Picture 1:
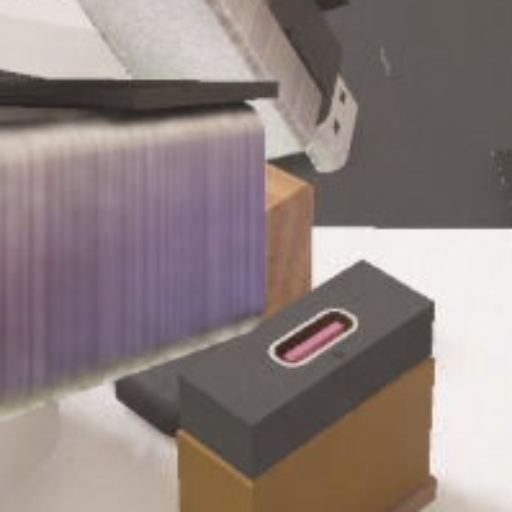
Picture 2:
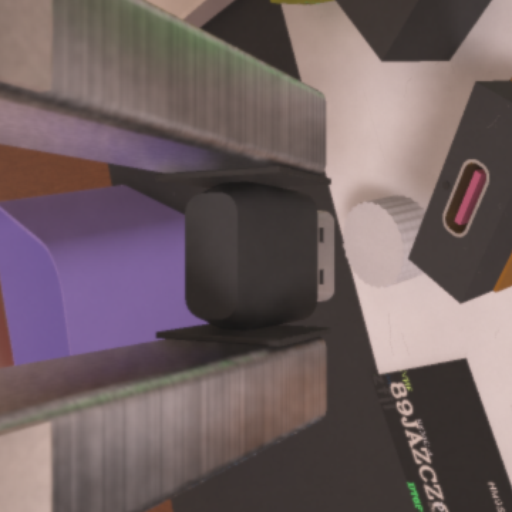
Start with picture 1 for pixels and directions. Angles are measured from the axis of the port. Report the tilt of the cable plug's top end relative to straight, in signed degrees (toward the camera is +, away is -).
+8.0°
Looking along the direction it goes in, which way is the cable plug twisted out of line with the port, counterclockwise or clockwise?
It's twisted 33.1° counterclockwise out of line.
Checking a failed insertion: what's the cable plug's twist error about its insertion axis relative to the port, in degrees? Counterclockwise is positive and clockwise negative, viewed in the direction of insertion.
33.1°
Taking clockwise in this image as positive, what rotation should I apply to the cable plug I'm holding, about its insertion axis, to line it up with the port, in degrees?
+33.1°
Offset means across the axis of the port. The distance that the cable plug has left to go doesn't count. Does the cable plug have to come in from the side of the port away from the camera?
Yes
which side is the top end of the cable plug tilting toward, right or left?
left
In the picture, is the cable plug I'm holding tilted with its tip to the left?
No
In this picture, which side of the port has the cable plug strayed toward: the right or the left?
It has strayed toward the right.
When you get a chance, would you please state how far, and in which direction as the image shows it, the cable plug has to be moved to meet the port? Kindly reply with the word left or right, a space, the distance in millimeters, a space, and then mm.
left 3.6 mm
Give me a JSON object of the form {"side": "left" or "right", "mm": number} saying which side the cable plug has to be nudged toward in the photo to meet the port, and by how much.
{"side": "left", "mm": 3.6}
